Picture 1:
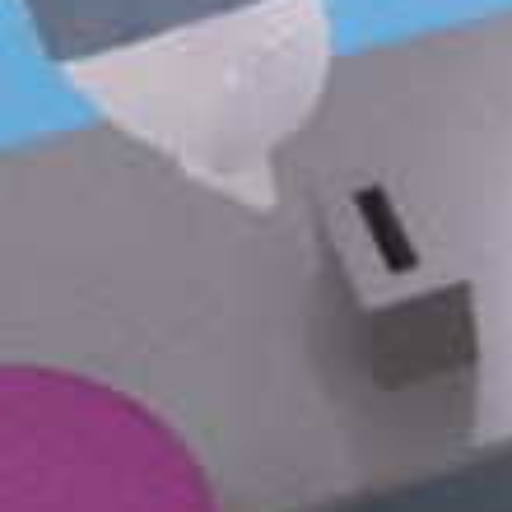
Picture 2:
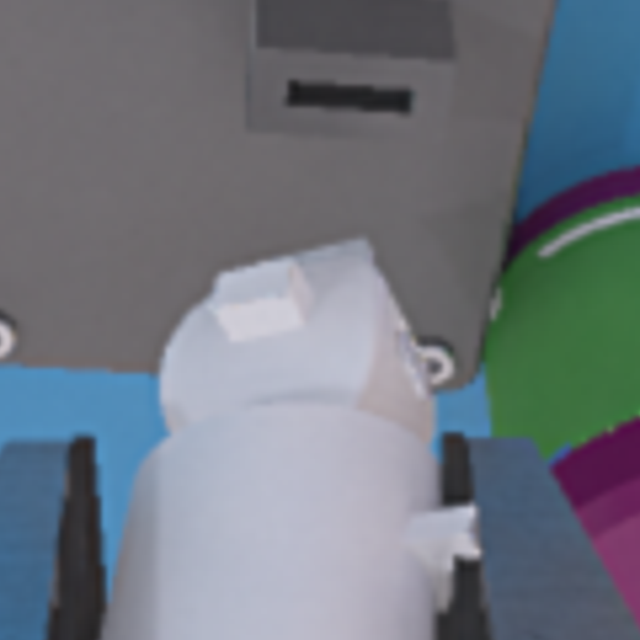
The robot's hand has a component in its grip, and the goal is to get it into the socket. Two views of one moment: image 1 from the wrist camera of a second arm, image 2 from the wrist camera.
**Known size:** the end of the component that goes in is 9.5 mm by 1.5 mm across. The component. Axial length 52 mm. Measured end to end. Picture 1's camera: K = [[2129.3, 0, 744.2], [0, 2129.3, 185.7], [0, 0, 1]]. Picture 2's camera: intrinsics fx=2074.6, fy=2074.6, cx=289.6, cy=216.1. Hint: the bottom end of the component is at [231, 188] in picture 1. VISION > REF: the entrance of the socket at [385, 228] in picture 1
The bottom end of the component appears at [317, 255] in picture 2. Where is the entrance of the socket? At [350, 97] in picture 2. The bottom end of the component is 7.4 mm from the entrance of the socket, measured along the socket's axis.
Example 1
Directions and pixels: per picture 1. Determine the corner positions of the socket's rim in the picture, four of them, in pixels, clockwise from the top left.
[351, 192], [380, 184], [421, 265], [390, 275]

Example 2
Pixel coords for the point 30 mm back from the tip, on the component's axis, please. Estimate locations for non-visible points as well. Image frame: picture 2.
[280, 529]

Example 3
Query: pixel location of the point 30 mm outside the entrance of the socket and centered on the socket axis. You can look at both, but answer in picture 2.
[365, 342]

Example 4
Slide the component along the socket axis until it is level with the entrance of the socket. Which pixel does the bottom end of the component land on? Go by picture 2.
[315, 200]

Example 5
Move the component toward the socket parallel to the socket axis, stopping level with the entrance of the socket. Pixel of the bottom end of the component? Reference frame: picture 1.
[245, 255]

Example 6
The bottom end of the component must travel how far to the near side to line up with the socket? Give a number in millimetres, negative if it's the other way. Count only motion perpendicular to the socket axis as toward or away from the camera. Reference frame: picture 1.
0

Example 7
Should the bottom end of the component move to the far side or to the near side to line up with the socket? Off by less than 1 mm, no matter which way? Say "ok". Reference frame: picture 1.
ok

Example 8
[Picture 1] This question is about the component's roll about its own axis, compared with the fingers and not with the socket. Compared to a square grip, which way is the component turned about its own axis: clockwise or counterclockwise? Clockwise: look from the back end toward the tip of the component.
counterclockwise

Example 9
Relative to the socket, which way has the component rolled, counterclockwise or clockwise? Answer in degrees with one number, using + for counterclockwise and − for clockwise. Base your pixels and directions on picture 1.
28

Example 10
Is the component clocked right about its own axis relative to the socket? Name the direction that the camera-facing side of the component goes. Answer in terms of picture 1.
yes

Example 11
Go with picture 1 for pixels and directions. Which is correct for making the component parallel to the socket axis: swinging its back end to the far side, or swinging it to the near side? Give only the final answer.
near side

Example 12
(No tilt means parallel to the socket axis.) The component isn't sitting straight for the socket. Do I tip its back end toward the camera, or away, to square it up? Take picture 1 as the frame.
Toward

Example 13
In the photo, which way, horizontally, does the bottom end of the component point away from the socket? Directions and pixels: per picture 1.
Right

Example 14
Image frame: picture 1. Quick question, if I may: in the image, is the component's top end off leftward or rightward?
It is off 3° leftward.
